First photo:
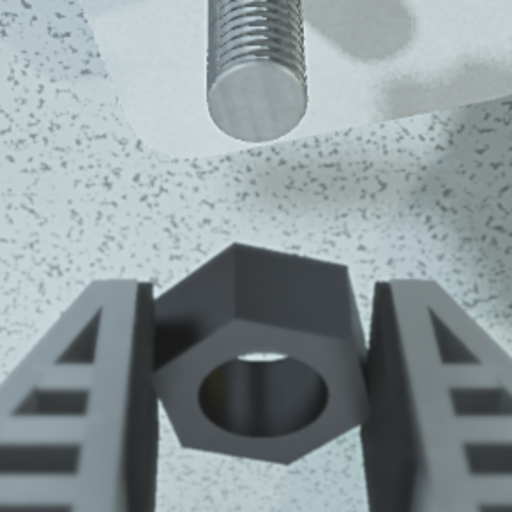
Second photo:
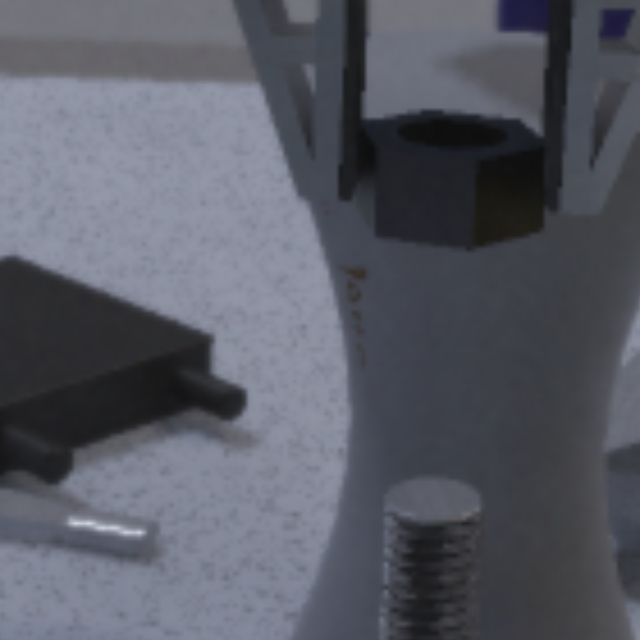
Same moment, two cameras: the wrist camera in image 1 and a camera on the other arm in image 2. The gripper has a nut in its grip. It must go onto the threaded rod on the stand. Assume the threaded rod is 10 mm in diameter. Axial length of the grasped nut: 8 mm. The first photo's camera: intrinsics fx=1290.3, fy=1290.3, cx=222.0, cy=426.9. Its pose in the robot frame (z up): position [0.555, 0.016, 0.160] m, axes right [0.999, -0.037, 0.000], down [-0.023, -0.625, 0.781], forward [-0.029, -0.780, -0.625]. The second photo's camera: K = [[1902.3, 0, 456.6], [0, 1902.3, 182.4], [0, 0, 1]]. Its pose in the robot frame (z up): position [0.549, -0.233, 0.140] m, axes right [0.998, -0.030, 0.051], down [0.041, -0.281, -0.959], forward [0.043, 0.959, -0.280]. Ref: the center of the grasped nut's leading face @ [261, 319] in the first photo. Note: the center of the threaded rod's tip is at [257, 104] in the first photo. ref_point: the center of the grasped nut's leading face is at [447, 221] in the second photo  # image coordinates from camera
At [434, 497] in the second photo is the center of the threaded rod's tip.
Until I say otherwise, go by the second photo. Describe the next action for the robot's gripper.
It's lined up and straight, so guide it straight on.
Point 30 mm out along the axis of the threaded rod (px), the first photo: [263, 332]
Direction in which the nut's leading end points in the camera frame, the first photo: [0.00, -0.78, 0.63]
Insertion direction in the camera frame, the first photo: [0.00, -0.78, 0.63]
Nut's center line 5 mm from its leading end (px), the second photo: [450, 169]
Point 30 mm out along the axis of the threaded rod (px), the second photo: [450, 205]
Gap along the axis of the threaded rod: 28.4 mm
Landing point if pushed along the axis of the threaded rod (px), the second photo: [433, 497]
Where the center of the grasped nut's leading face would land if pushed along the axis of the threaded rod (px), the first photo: [255, 104]
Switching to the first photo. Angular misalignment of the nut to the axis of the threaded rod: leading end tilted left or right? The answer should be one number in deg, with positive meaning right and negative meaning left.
0
